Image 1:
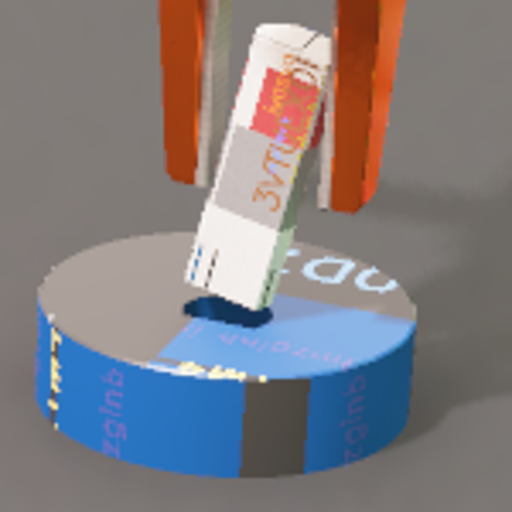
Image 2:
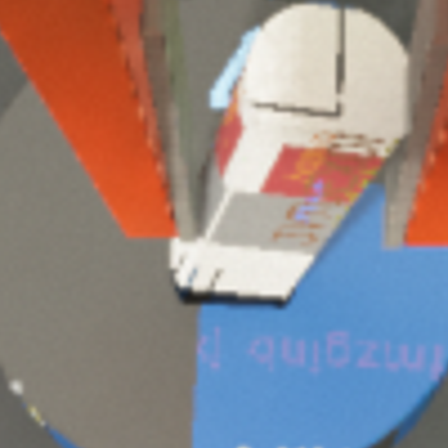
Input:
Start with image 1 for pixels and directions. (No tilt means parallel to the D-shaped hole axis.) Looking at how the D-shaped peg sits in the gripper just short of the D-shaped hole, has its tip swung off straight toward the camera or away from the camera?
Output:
Its tip has swung 4° away from the camera.
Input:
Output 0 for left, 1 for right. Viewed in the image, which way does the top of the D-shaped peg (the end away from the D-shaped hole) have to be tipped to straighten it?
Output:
0
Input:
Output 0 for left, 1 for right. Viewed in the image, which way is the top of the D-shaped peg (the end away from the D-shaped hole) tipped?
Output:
1
